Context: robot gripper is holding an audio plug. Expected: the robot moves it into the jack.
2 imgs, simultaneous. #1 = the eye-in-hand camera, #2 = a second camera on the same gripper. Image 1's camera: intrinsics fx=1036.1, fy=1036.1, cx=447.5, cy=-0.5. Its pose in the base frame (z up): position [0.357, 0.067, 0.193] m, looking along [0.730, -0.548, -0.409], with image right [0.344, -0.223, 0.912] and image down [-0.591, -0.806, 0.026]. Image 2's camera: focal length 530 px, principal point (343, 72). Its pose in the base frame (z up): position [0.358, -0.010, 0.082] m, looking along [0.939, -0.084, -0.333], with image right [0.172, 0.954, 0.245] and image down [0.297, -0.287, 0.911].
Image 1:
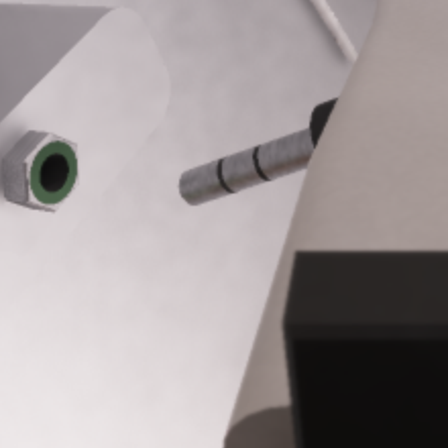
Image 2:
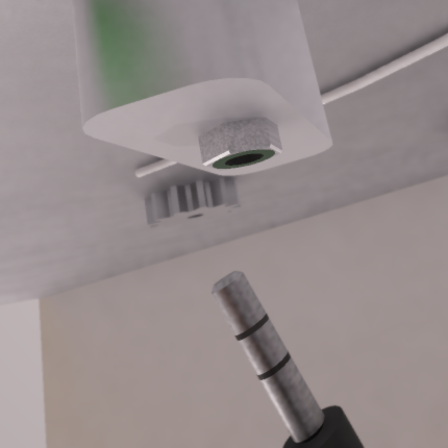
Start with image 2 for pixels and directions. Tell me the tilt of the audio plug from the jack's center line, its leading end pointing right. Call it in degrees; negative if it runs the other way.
-19.4
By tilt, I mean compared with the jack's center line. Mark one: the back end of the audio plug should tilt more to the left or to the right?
left
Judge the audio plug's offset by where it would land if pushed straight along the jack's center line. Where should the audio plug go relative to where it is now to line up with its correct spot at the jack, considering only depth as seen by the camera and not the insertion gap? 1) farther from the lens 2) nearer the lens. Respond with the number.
2
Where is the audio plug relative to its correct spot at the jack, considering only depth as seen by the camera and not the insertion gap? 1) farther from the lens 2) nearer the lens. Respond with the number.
1
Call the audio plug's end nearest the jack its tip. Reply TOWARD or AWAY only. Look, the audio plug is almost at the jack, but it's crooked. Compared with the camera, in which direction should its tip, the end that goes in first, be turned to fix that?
AWAY
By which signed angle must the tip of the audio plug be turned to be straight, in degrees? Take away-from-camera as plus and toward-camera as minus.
+8.7°
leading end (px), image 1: (187, 189)
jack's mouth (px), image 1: (54, 172)
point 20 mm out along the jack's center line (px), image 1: (147, 184)
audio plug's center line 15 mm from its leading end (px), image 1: (257, 165)
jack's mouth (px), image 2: (244, 159)
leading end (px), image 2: (224, 278)
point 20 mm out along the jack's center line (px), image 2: (267, 280)
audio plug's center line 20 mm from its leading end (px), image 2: (282, 380)
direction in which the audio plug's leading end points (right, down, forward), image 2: [-0.52, -0.85, 0.10]
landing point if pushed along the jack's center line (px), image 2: (208, 180)
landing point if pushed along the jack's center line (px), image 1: (108, 179)
